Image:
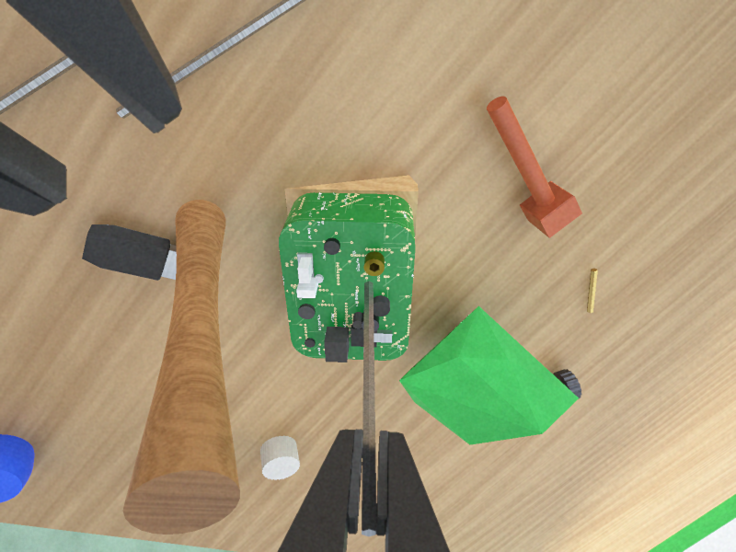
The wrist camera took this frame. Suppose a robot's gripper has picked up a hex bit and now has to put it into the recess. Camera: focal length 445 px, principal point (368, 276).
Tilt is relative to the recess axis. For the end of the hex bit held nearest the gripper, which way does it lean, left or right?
right
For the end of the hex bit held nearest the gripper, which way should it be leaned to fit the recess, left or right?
left
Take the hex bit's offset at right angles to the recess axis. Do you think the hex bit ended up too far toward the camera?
No
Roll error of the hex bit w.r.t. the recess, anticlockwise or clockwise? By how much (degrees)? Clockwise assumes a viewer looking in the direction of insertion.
Can't tell exactly from this view: somewhere between 26° clockwise and 3° anticlockwise. A closer look or another angle would help.
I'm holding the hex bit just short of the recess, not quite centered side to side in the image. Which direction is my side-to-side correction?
Rightward.
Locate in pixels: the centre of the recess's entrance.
(374, 267)
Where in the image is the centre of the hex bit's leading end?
(368, 284)
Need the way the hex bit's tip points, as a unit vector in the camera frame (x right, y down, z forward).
[0.00, -0.58, 0.82]
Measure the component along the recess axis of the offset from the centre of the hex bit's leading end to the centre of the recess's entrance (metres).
0.0065
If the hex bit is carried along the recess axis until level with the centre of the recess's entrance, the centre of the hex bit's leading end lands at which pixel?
(369, 273)
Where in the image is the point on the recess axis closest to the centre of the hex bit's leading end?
(373, 278)
